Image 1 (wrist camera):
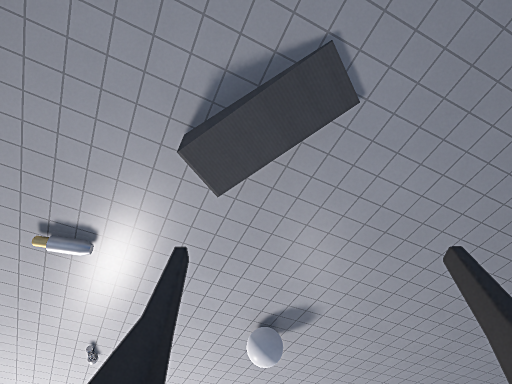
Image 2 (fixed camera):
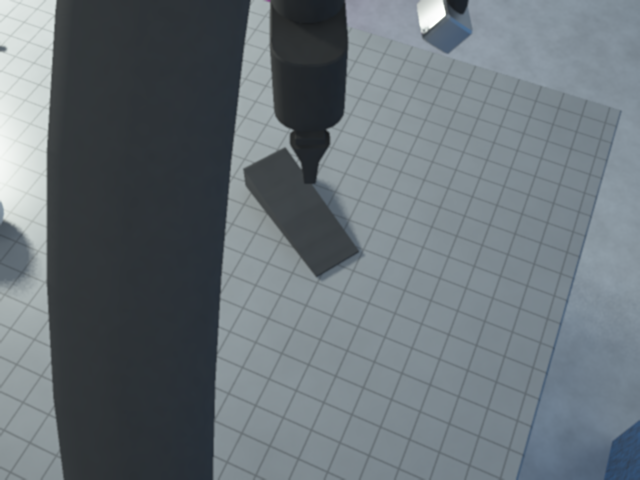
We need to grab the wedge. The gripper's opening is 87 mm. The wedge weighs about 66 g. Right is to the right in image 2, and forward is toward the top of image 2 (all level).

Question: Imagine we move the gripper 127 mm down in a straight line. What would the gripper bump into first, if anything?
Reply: The wedge
